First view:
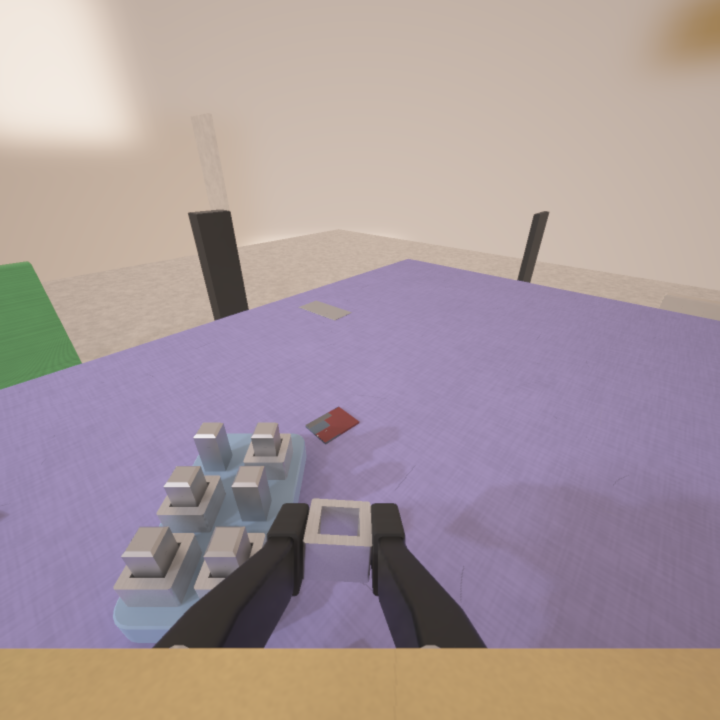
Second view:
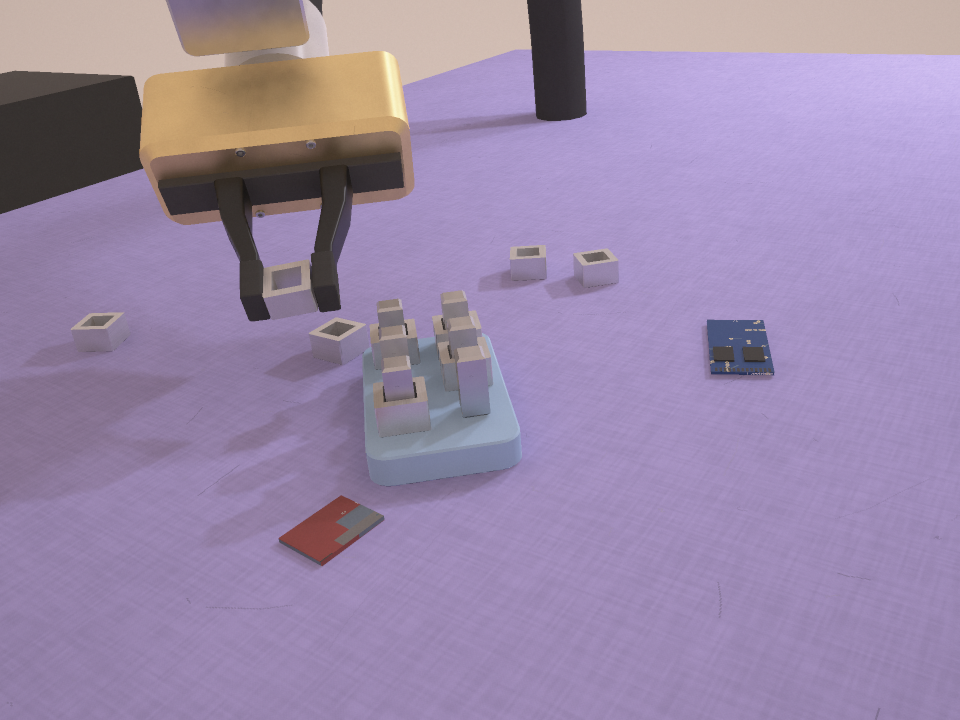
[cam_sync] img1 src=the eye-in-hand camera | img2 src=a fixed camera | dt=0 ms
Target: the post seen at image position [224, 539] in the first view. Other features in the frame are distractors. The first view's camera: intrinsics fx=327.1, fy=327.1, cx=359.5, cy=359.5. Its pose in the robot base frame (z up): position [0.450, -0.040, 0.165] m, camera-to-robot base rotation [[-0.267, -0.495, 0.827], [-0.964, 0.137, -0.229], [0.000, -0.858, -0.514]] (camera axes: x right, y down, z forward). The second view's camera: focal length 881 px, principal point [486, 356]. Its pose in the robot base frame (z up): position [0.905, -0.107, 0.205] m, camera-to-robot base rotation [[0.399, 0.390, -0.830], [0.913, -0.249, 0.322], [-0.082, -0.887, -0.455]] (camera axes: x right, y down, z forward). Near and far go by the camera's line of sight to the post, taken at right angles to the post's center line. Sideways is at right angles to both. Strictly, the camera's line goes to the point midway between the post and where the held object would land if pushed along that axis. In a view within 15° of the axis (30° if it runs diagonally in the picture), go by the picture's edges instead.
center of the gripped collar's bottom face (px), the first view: [337, 554]
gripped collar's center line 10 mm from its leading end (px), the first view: [339, 530]
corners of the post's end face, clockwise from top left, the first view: [216, 527], [240, 527], [232, 551], [207, 551]
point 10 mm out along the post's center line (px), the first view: [218, 523]
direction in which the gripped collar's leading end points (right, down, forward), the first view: [-0.08, 0.97, 0.22]
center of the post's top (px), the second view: [389, 303]
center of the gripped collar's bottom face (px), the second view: [294, 300]
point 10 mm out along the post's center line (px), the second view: [386, 283]
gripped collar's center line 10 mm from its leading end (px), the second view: [288, 285]
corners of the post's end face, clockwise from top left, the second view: [378, 301], [398, 298], [399, 306], [379, 308]
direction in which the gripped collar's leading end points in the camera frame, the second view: [0.11, 0.69, 0.71]
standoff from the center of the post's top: 4.2 mm
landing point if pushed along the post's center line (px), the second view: [296, 309]
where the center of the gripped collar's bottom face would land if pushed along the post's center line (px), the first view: [337, 561]

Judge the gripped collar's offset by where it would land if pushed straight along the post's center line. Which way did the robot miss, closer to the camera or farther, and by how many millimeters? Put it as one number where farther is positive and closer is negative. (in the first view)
-25.1 mm

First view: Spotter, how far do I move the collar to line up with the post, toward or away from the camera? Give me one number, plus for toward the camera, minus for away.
-25.1 mm

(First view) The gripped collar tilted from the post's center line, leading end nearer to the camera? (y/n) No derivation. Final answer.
yes

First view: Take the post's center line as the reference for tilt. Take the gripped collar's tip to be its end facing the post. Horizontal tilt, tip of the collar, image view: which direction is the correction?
Right

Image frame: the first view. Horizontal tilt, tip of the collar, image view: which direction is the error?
Left

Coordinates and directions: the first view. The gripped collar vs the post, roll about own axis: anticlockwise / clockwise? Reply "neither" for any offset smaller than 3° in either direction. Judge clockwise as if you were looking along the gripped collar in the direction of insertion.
neither
